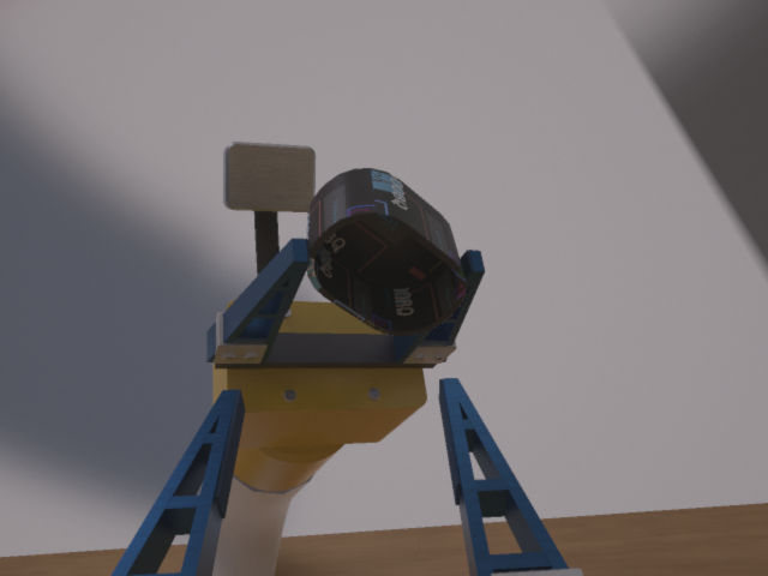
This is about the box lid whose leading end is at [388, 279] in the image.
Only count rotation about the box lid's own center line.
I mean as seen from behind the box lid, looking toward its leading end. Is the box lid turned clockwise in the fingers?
no
